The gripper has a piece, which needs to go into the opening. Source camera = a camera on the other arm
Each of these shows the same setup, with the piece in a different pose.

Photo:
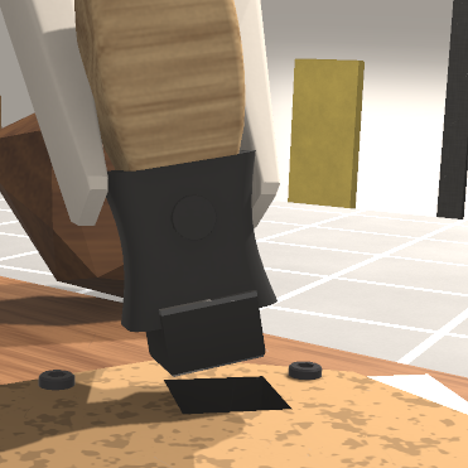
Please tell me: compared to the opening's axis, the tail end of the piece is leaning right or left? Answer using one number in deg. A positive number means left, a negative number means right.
+11
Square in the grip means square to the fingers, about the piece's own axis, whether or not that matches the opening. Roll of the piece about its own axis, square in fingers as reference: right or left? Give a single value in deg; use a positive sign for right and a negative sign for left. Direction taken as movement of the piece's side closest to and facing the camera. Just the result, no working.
-5

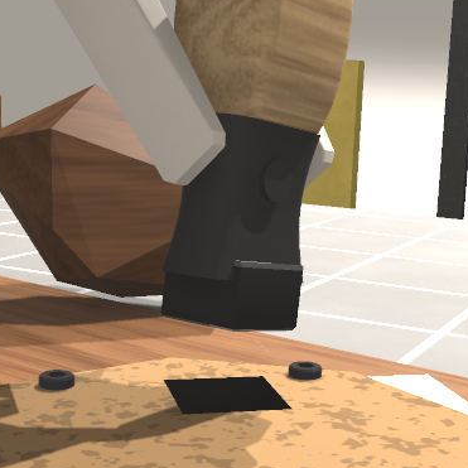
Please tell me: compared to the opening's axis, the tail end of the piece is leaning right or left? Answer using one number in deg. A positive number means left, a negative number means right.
-4
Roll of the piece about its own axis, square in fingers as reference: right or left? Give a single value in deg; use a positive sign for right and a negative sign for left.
+2

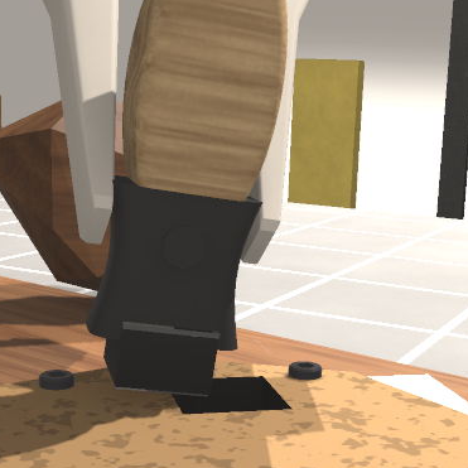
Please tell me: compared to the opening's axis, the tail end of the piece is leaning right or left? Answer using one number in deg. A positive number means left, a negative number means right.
-7
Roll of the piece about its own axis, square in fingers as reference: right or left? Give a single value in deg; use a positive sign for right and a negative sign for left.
0

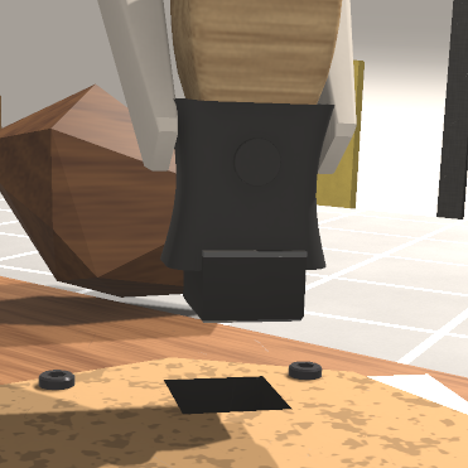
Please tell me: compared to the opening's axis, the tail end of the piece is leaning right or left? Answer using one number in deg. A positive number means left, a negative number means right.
0
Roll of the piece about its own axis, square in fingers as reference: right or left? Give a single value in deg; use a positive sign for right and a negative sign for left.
-1

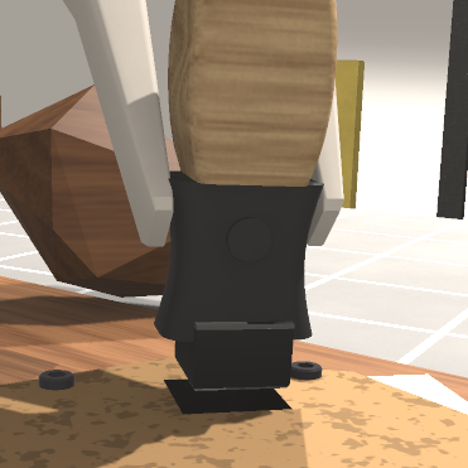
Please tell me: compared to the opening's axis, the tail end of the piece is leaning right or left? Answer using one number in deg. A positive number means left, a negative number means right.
-1
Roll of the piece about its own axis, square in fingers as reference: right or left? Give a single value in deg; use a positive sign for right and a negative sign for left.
0

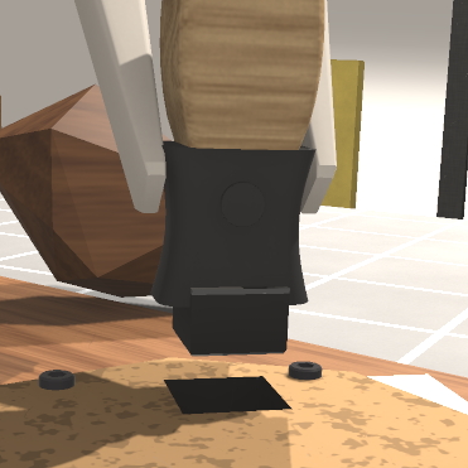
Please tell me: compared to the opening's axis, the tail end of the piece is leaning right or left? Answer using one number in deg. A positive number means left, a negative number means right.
0
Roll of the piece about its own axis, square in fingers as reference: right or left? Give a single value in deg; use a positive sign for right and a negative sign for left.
0

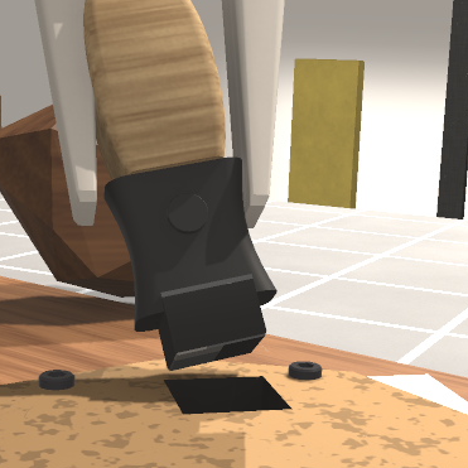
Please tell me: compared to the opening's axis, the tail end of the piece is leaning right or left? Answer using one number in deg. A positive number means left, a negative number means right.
+16
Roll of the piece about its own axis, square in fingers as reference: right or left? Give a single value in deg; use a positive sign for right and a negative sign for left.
-3

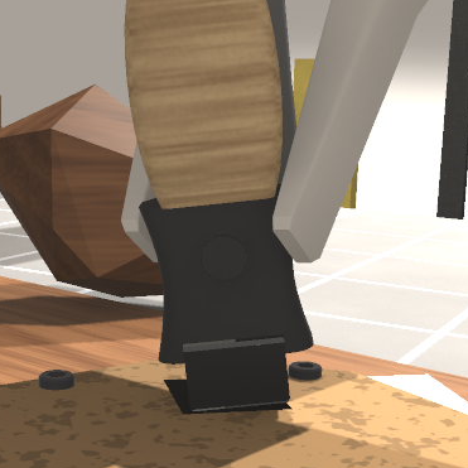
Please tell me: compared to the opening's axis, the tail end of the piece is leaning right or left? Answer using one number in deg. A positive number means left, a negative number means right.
+8
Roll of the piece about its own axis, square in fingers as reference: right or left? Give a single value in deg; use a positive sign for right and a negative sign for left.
+27
